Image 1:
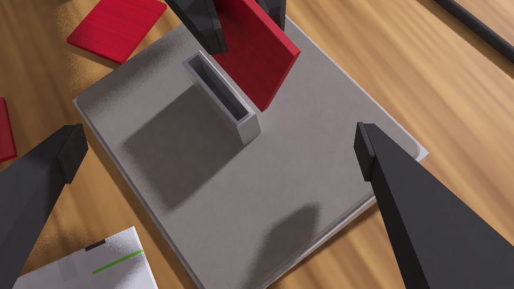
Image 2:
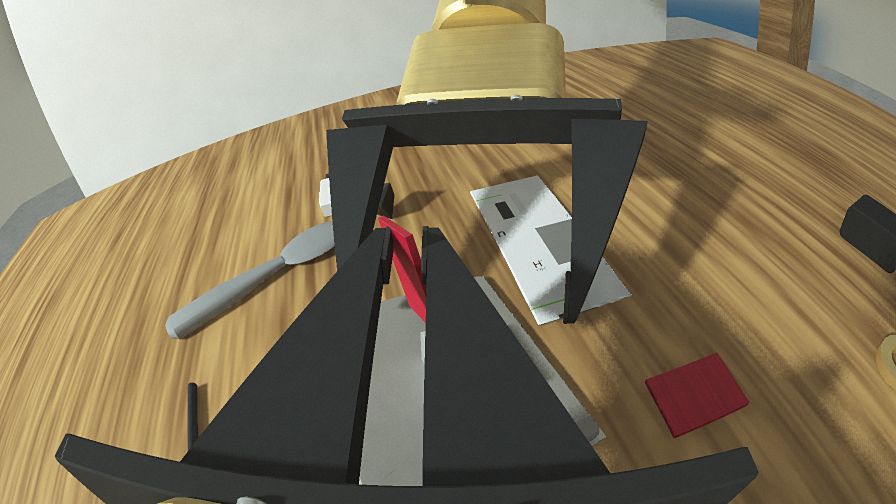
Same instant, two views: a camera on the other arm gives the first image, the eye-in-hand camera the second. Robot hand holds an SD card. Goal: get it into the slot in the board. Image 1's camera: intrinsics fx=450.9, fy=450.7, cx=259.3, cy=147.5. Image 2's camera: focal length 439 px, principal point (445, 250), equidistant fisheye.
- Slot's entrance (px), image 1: (217, 86)
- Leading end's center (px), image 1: (234, 77)
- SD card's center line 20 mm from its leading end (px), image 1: (247, 39)
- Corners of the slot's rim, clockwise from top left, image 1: (187, 62), (198, 54), (249, 112), (237, 121)
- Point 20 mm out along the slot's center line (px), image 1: (200, 47)
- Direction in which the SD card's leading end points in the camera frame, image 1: [-0.19, 0.27, 0.94]
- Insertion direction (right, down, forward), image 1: [0.12, 0.37, 0.92]
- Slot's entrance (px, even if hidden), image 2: (446, 358)
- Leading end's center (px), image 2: (426, 320)
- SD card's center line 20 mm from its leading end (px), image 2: (406, 263)
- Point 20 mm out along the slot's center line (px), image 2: (446, 312)
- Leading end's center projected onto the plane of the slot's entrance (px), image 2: (427, 345)
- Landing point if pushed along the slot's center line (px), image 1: (241, 97)

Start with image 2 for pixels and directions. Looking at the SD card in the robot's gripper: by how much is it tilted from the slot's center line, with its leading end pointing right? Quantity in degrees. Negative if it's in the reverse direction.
16

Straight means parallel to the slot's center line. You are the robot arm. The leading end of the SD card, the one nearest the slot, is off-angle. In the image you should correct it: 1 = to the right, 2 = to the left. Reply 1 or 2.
2

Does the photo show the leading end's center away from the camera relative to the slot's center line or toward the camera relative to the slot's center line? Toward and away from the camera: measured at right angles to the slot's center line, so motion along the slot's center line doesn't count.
Away

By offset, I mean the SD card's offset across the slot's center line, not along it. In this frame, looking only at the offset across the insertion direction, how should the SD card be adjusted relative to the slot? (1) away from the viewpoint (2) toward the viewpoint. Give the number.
2

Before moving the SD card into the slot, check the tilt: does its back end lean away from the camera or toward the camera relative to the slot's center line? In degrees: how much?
11 deg away

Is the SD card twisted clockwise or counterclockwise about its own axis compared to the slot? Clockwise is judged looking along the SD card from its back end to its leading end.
Counterclockwise

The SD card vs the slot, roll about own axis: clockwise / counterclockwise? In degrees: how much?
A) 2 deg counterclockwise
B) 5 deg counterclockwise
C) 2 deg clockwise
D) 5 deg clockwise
B

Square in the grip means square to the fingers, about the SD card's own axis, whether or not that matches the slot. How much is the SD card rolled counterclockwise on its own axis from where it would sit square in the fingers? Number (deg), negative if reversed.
25

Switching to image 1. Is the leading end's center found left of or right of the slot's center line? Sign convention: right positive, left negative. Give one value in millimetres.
5.5

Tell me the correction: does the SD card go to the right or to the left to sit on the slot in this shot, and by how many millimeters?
To the left, 5.5 millimeters
